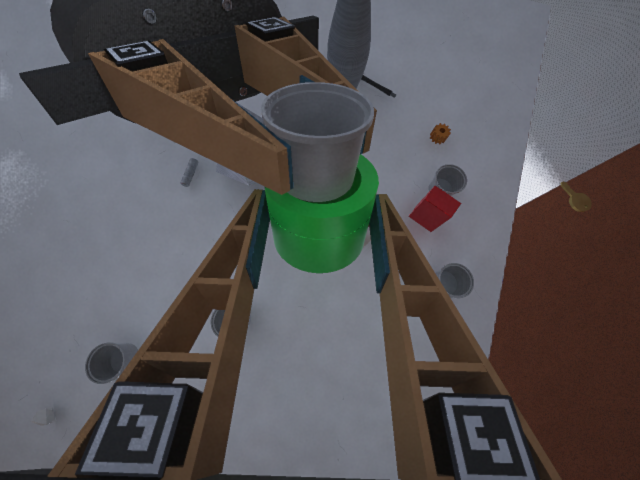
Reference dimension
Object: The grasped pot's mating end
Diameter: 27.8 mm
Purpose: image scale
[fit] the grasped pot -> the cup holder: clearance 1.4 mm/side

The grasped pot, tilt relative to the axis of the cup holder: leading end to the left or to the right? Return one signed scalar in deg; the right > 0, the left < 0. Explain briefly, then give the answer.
Leading end at (316, 176)
20 mm back along its center line: (317, 125)
If it were straight, that would be at (317, 125)
The difference has a component of 0.0 px to the right
At about 3.14 px/mm, that's 0.0 / 3.14 = 0.0 mm
Its tail end leans asin(0.0 / 20) = 0° that way
So: 0

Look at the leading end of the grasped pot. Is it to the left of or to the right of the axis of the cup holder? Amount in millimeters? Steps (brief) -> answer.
Leading end at (316, 176), cup holder at (321, 175)
Gap along the axis ≈ 1.0 mm
Pushed straight in, it lands at (316, 178)
Its miss has a component of 4.7 px to the left
Scale that way ≈ 2.63 px/mm
Offset = 4.7 / 2.63 = 1.8 mm
So: 1.8 mm left
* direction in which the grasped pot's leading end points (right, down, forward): [-0.03, 0.62, 0.79]
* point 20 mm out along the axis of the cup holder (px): (323, 126)
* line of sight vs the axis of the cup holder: 51°
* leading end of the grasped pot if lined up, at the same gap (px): (321, 173)
